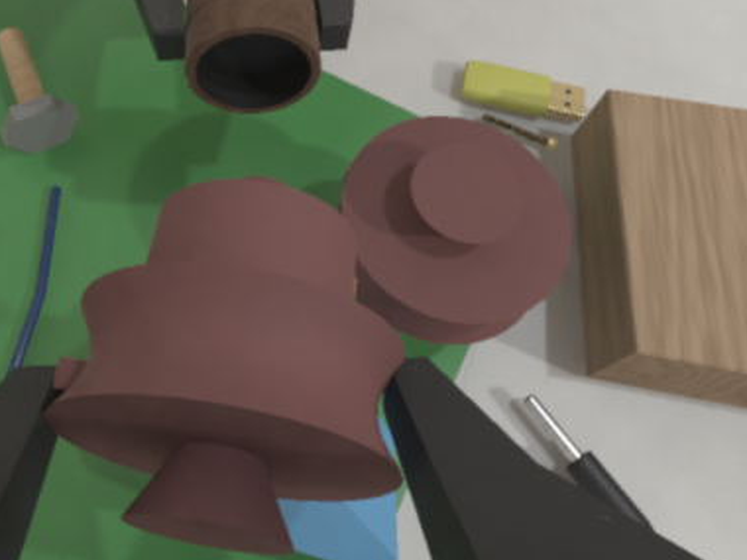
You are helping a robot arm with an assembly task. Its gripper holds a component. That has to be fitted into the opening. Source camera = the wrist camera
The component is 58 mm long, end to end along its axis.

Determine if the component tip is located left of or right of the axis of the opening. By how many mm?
Right, 0.8 mm
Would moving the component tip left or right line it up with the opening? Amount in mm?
Left, 0.8 mm
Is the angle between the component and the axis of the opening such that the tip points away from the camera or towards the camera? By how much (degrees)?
Away, 2.3°
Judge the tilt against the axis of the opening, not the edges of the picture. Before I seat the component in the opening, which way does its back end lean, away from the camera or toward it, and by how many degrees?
Toward the camera, by 2.3 degrees.
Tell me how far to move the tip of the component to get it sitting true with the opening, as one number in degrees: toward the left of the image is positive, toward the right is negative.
10.4°
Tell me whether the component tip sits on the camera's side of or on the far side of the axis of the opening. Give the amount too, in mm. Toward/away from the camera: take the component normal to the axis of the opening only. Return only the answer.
Far side, 1.8 mm
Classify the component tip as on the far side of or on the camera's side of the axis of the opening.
Far side
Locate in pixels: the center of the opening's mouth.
(253, 73)
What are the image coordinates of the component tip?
(262, 195)
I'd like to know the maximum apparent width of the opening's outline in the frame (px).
116 px
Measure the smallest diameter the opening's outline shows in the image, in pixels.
75 px
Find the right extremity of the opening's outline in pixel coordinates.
(311, 71)
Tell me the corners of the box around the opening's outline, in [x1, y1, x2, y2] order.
[195, 33, 311, 108]
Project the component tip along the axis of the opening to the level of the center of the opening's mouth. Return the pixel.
(257, 79)
